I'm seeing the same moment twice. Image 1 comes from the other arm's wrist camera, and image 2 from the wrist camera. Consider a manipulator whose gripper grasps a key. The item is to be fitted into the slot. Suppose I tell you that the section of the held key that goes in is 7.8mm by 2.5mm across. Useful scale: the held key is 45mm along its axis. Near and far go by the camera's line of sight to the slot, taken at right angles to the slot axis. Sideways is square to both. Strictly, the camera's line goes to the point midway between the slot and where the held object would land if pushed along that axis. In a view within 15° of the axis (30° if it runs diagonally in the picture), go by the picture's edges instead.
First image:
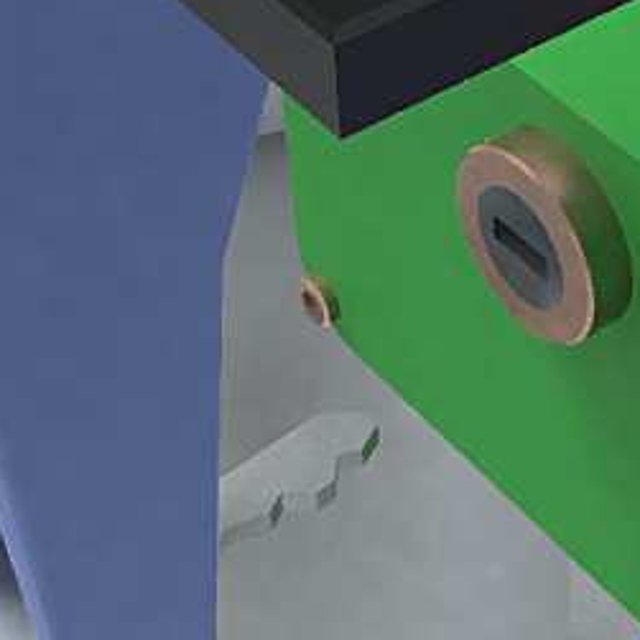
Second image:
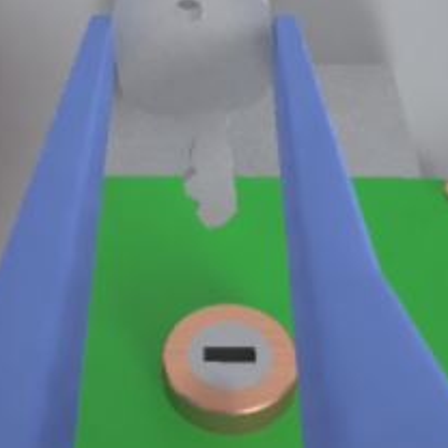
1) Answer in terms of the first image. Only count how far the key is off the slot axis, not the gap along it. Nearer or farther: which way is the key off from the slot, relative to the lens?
Farther
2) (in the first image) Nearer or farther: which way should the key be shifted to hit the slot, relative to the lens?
Nearer
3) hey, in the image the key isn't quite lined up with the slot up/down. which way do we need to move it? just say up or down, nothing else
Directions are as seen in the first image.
up
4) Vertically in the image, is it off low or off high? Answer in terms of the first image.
Low
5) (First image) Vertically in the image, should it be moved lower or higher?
Higher
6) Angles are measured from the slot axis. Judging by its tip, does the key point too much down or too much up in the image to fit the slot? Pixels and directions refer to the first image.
up
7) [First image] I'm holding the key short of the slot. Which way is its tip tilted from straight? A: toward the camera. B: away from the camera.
B
